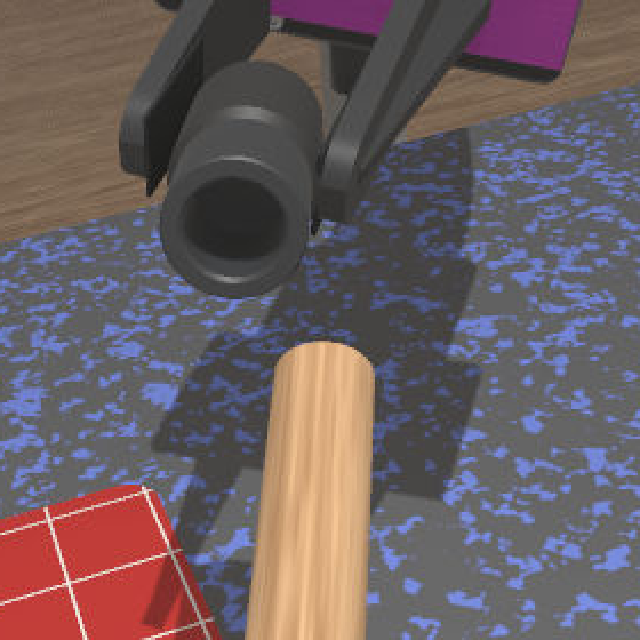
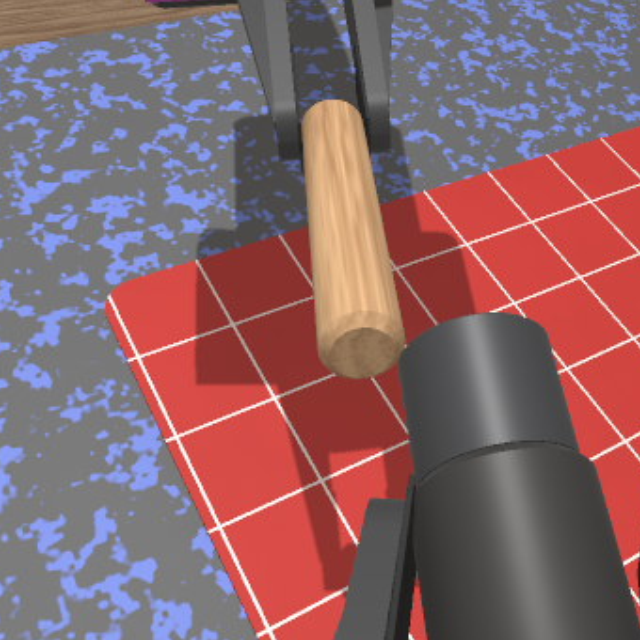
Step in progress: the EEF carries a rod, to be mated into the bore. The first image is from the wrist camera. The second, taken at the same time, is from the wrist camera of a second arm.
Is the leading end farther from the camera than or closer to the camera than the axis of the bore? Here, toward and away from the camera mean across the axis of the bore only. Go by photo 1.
Farther
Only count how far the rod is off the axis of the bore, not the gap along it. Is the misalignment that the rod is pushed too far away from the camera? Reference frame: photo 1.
Yes
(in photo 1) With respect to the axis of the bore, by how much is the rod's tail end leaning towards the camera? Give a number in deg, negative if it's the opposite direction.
-18
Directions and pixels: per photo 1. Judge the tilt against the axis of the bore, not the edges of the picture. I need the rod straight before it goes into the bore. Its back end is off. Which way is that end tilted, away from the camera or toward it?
Away from the camera.
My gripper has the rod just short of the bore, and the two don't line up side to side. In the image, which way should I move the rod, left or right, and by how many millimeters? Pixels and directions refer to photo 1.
Left, 16 mm
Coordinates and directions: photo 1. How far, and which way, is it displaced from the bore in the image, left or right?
16 mm right
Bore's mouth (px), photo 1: (233, 230)
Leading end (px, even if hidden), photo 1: (324, 367)
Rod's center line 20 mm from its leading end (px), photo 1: (317, 470)
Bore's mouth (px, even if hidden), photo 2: (473, 354)
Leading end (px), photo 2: (362, 353)
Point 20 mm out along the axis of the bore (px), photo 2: (451, 249)
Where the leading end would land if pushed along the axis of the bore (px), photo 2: (371, 417)
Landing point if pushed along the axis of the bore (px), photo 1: (325, 332)
